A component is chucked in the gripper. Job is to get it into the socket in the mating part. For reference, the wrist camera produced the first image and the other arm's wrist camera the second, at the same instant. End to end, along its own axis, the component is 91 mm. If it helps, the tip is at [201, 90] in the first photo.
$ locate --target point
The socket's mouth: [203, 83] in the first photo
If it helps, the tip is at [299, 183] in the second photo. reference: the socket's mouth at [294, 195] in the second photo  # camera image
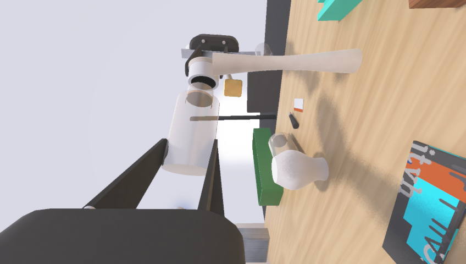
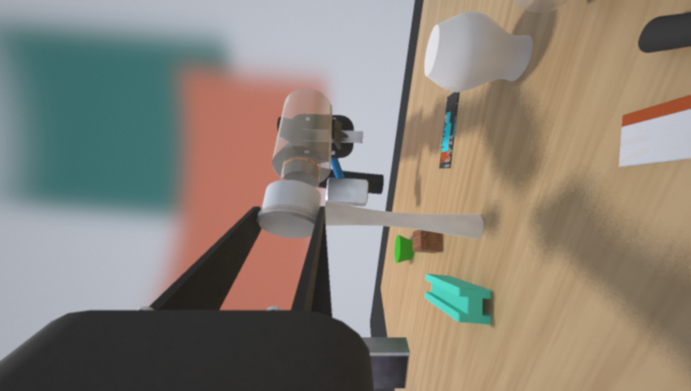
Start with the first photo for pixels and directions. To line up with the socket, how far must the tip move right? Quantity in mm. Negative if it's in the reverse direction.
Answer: 2.2
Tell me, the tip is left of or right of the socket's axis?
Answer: left
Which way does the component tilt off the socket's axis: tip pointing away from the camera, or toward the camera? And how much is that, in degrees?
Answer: 6 degrees away
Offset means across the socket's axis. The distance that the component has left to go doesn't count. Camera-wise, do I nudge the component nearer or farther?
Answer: farther
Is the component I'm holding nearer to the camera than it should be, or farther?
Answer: It's nearer than it should be.
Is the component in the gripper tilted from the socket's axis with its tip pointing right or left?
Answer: right
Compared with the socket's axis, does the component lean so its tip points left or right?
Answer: right
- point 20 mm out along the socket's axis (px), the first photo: [202, 98]
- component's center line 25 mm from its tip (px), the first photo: [197, 109]
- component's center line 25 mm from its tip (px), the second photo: [302, 159]
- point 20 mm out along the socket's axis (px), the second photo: [298, 170]
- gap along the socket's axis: 16.9 mm
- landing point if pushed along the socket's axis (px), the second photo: [296, 203]
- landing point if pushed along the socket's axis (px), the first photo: [202, 77]
